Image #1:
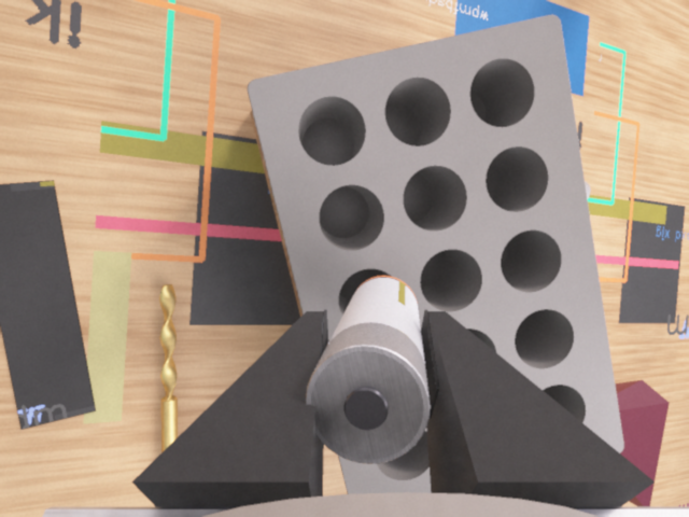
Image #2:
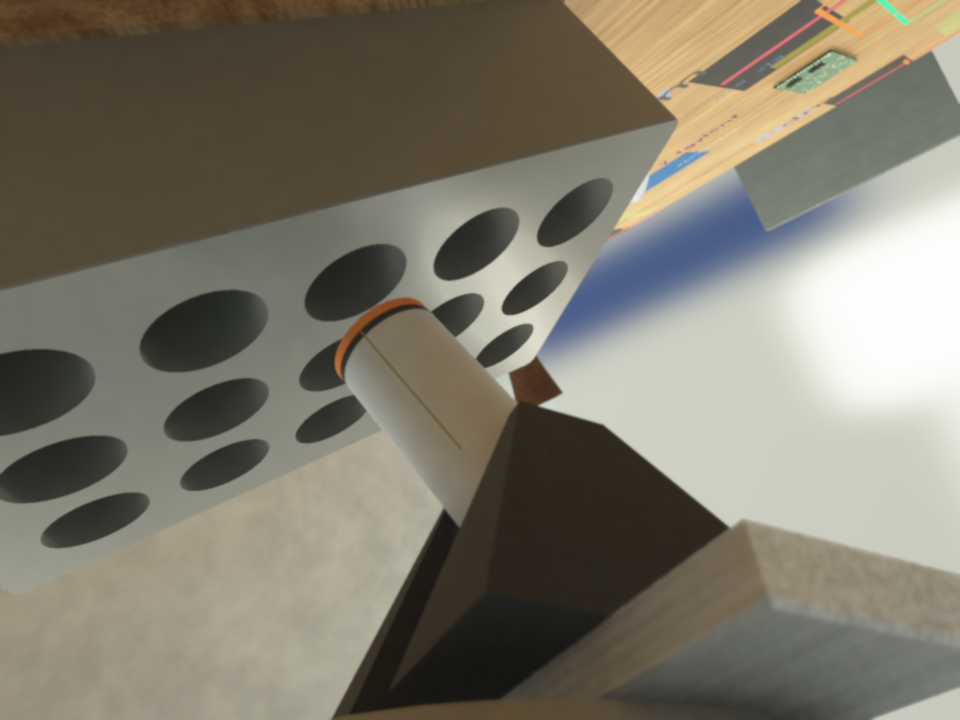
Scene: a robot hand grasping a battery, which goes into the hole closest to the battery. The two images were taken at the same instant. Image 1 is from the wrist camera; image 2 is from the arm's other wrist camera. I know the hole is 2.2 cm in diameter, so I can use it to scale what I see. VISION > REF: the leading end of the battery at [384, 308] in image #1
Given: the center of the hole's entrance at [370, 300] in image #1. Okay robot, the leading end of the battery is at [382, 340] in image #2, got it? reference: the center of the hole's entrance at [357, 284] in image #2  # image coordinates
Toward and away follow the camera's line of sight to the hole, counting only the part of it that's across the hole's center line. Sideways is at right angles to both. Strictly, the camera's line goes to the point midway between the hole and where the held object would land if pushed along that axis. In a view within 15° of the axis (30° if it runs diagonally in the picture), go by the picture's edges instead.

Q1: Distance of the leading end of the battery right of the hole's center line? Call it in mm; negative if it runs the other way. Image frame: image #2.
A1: -1.7
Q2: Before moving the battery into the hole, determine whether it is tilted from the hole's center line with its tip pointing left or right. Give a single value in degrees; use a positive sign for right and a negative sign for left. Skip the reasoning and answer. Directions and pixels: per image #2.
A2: -7
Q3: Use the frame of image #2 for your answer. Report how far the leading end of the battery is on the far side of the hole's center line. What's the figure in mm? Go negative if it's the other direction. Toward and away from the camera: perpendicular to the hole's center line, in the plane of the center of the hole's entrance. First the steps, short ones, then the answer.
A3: Image #2: tip at [382, 340], hole at [357, 284]
Image #1: tip at [384, 308], hole at [370, 300]
Let g be the gap along the axis, d the offset away from image #2's camera, and s the offset to the right in image #2
s ≈ -1.7 mm
In image #2 it looks 11.4 mm out along the axis: 0.86 g + 0.51 d = 11.4
In image #1 it looks 2.7 mm across the axis (right is positive): 0.99 d - 0.17 s = 2.7
Solving: g = 11.8 mm, d = 2.4 mm
Final answer: 2.4
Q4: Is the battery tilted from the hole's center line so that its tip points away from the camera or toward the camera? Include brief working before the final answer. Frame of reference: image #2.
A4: If it were straight, the battery would be seen about 64° from end-on
It's seen about 56° from end-on
Its tail end leans 64 - 56 = 8° toward the camera, so its tip points away from the camera
Final answer: Away
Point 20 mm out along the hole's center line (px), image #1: [378, 315]
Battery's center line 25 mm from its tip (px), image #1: [380, 330]
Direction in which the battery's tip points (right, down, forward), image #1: [0.12, -0.12, 0.99]
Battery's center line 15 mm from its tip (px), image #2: [427, 392]
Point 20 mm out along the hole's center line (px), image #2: [408, 364]
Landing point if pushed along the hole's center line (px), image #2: [353, 294]
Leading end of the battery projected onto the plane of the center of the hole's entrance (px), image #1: [379, 299]
